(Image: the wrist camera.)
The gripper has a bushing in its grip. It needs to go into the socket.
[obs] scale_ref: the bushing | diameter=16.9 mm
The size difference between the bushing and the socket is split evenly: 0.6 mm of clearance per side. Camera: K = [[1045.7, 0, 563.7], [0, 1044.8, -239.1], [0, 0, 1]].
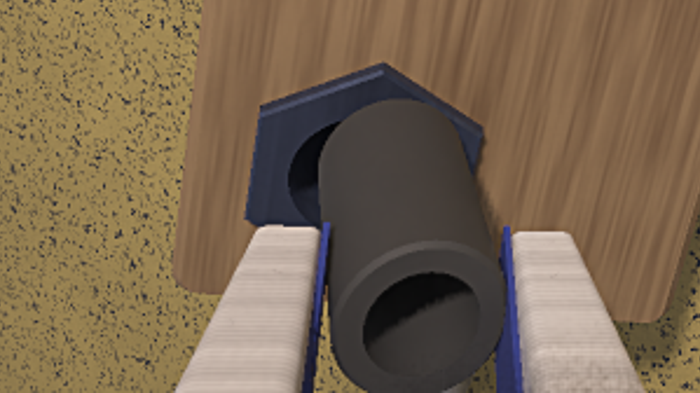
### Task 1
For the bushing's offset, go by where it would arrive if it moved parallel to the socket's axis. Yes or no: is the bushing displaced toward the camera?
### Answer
Yes

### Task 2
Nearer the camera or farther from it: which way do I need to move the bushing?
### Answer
Farther from it.

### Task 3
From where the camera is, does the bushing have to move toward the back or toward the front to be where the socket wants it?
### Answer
back

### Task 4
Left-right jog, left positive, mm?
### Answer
3.2 mm

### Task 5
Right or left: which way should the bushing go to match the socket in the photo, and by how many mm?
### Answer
Left, 3.2 mm

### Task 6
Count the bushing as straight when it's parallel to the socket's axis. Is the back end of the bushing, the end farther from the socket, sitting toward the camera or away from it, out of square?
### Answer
Toward the camera

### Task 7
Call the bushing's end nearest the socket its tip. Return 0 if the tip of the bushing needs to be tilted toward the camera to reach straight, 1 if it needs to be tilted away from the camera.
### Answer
0

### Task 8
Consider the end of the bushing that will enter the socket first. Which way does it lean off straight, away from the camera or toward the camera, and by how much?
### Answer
Away from the camera, 7.6°

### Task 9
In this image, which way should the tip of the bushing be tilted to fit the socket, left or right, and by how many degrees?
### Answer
Right, 7.8 degrees

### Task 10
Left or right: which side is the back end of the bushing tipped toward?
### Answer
Right
